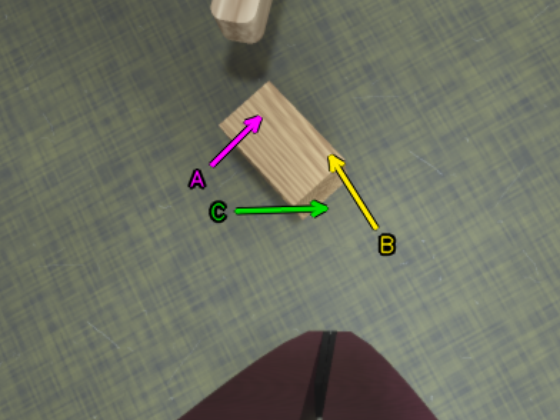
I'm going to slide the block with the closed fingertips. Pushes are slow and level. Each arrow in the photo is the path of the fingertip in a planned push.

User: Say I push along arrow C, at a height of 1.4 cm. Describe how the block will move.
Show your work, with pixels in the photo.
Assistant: The push goes from [237, 211] to [324, 208].
In the photo, it goes mostly right.
The center of mass is at [286, 154].
The push's line passes below the center of mass.
Pushing right, below the center of mass, turns it counterclockwise.
Answer: It slides, and turns counterclockwise by about 25° (seen from above).
